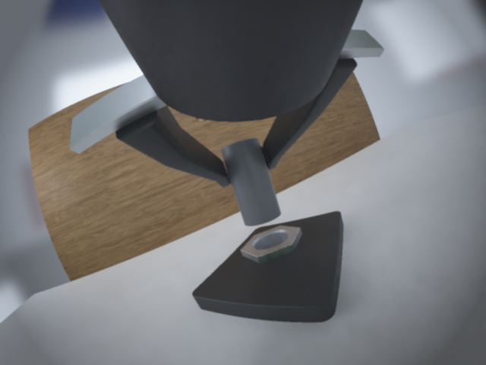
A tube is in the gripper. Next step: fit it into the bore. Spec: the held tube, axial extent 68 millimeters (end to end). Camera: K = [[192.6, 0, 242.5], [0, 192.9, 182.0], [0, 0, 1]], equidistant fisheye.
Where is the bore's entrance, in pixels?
(270, 239)
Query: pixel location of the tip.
(262, 218)
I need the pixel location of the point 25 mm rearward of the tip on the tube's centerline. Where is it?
(254, 191)
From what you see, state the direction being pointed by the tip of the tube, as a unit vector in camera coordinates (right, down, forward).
[0.31, 0.95, 0.06]
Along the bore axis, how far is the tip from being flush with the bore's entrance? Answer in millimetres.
27 mm
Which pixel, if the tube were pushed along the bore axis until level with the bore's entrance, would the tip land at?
(272, 244)
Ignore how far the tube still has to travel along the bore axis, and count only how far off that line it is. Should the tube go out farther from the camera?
Yes
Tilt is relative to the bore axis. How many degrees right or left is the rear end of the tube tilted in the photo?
3° right.
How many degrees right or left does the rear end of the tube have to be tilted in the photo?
3° left.
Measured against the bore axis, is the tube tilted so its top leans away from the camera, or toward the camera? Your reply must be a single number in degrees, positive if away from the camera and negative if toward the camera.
1
